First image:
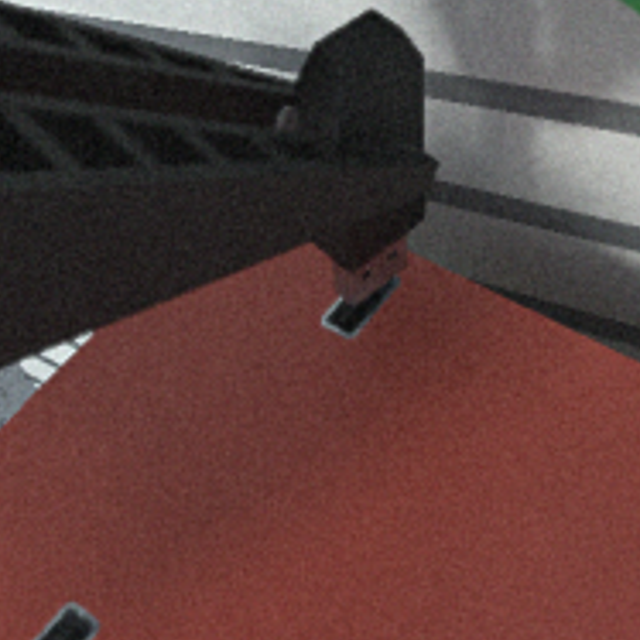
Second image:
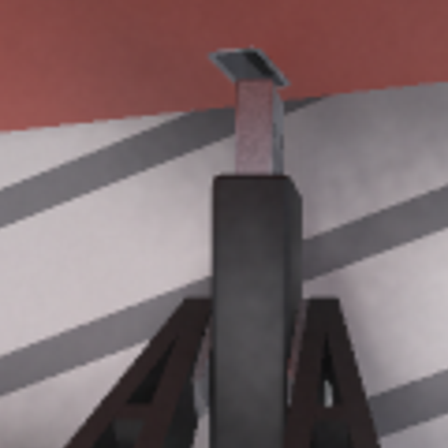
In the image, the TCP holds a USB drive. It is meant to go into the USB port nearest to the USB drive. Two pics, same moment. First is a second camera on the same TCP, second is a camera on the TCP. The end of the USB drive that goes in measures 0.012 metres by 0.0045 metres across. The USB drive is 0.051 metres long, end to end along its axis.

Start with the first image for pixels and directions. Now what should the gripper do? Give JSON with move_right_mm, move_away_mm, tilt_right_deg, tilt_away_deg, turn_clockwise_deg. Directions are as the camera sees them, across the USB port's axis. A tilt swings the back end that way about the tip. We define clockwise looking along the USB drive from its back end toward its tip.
{"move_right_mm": -2.2, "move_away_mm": -2.4, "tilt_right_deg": -5, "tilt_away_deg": 1, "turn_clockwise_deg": -10}
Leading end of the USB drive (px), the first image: [371, 279]
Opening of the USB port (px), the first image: [361, 300]
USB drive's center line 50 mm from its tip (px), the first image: [358, 42]
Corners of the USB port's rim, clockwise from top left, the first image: [371, 267], [398, 280], [350, 335], [324, 321]
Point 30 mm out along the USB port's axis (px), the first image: [335, 173]
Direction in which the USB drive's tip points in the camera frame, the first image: [0.00, 0.70, 0.72]
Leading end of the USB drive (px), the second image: [260, 91]
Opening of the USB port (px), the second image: [250, 70]
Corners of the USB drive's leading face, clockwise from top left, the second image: [235, 78], [272, 78], [283, 104], [249, 104]
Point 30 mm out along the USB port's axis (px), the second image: [259, 310]
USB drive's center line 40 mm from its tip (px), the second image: [258, 409]
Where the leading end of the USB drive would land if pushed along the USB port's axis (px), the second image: [260, 78]
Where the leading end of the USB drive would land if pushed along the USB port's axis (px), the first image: [372, 286]
